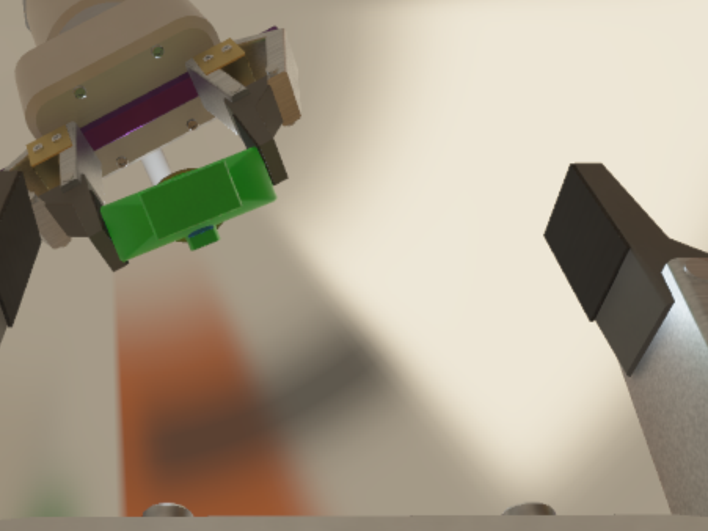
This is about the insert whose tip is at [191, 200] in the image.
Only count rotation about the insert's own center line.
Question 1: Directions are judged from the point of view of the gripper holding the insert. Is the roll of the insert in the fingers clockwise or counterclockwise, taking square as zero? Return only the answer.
Counterclockwise

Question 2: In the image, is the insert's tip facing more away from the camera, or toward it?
Toward
